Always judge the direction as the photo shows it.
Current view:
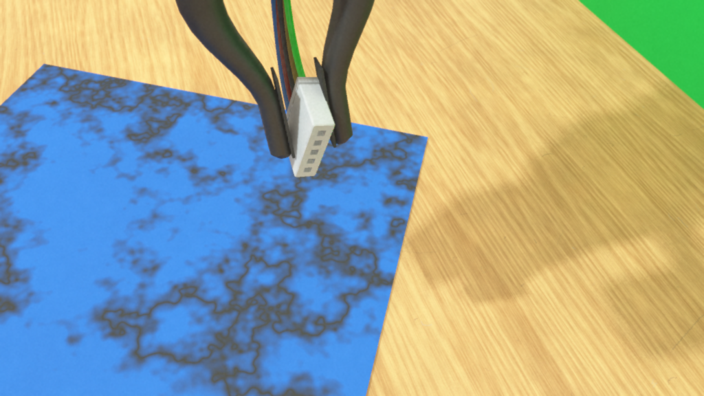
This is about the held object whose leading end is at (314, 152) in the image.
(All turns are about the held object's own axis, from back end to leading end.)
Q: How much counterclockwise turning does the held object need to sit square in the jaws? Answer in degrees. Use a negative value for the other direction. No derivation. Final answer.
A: 18
